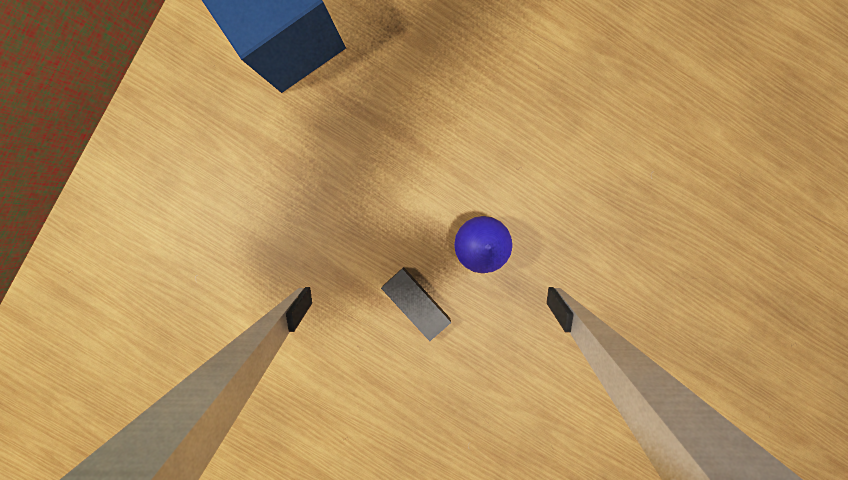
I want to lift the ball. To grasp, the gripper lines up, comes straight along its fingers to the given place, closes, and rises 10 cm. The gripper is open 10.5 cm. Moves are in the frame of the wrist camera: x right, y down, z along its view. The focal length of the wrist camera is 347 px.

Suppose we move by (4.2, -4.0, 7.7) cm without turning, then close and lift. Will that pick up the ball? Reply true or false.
false
